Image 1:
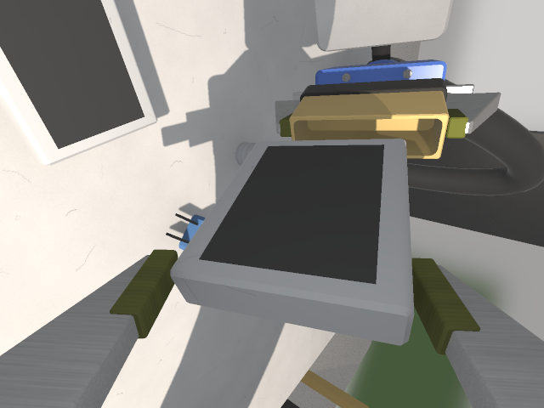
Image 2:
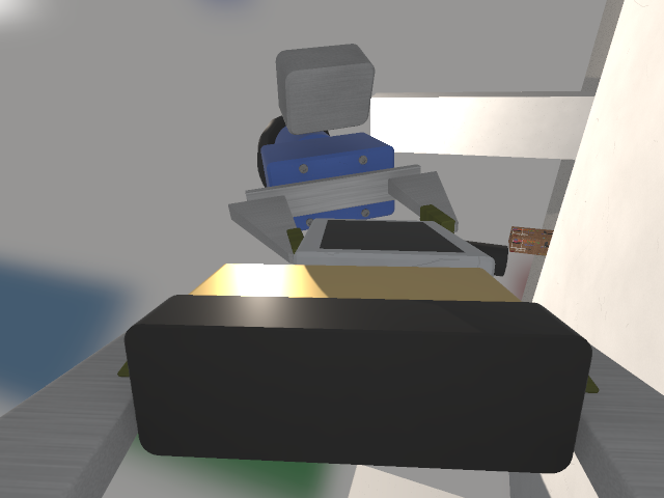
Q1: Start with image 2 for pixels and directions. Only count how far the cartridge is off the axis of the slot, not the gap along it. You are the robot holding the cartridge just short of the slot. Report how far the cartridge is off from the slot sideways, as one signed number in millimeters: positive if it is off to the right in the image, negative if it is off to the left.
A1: +11.1 mm
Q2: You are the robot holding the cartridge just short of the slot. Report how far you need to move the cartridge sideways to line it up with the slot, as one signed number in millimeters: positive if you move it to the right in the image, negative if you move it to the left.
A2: -11.1 mm
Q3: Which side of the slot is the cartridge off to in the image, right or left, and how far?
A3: Right, 11.1 mm
